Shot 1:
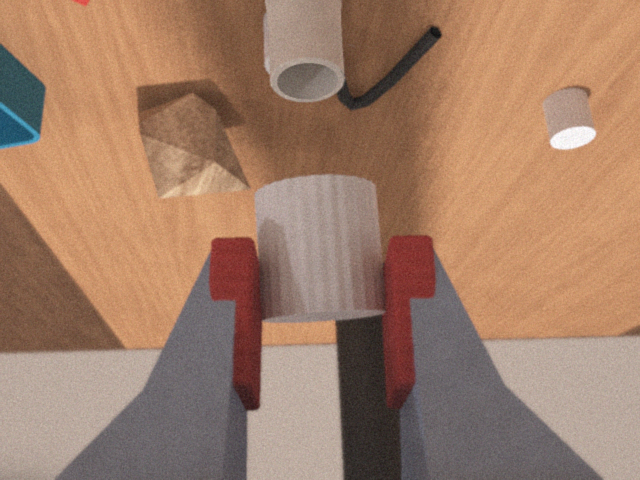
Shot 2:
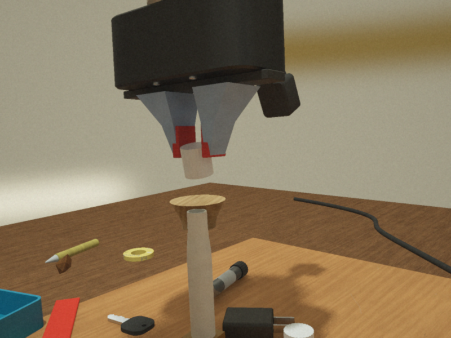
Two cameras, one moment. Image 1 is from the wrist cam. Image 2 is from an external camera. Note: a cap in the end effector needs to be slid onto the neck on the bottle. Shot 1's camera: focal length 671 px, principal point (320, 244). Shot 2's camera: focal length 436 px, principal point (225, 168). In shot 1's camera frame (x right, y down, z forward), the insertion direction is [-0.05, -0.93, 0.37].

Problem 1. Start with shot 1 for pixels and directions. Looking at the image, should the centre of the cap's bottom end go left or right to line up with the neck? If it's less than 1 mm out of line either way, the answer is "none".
none
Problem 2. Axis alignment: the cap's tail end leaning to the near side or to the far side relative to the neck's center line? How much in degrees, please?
11° to the far side
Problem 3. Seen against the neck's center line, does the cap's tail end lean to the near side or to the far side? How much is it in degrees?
11° to the far side
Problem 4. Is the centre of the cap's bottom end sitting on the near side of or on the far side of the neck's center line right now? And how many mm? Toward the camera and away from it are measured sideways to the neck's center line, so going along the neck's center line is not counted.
4.6 mm to the near side
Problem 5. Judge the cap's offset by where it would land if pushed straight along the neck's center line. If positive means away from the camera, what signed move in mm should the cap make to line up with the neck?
+4.6 mm
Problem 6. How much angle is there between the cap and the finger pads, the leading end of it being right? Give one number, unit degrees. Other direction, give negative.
-3
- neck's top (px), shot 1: (307, 81)
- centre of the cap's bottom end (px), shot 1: (315, 192)
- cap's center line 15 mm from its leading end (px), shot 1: (321, 277)
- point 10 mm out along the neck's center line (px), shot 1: (309, 126)
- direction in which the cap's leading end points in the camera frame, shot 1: [-0.07, -0.98, 0.18]
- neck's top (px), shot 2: (196, 211)
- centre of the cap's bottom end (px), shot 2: (199, 174)
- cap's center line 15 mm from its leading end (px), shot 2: (196, 154)
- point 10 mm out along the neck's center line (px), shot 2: (196, 197)
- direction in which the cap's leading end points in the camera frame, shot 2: [0.14, 0.95, 0.29]
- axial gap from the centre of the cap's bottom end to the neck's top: 26.2 mm
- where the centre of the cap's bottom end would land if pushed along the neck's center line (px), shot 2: (201, 209)
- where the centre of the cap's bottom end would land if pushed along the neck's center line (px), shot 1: (308, 67)
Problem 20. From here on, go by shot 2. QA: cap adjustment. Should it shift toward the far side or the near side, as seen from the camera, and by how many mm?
Near side, 3.3 mm
